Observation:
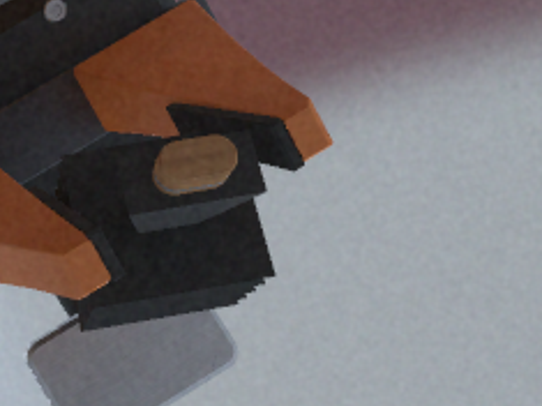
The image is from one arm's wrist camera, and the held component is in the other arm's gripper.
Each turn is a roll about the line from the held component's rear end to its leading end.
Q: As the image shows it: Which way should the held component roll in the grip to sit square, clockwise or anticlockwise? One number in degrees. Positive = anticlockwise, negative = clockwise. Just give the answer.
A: 21
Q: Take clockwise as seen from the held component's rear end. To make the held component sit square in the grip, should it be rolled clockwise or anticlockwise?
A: clockwise
